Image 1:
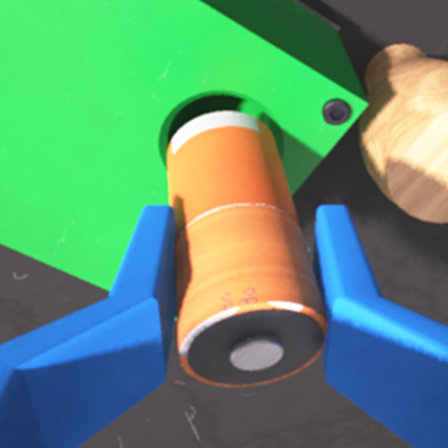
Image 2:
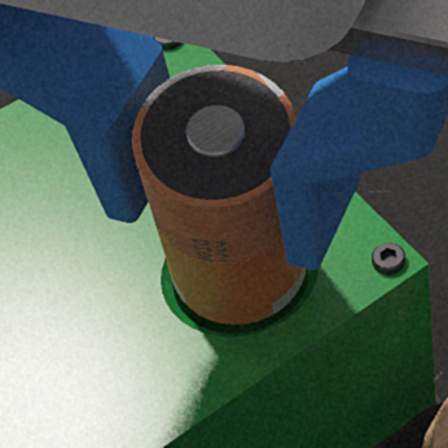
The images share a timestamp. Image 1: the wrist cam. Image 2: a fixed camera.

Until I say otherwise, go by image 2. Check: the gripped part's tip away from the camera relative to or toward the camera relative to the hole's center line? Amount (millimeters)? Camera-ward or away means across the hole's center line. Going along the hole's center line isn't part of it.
0 mm
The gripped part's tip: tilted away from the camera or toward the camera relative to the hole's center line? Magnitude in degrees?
away, 13 degrees
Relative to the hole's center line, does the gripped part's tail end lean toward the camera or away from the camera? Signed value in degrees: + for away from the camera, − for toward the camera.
-13
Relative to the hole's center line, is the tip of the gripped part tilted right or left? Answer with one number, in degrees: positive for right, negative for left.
-1
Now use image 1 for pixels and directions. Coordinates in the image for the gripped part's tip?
x=222, y=153
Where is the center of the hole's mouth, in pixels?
x=221, y=147
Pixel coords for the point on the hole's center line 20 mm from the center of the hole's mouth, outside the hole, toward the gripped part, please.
x=217, y=196
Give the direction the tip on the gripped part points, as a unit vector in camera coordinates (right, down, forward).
[-0.15, -0.61, 0.78]
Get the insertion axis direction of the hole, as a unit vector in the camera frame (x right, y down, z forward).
[0.00, -0.47, 0.88]
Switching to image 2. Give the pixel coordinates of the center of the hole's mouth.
x=240, y=269
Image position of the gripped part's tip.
x=239, y=261
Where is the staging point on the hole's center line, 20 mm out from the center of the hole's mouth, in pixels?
x=224, y=205
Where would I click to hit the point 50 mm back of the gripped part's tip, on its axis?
x=215, y=133
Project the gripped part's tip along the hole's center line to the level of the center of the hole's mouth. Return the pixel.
x=241, y=270
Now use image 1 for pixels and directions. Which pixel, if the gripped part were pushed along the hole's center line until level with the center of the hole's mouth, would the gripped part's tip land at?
x=222, y=147
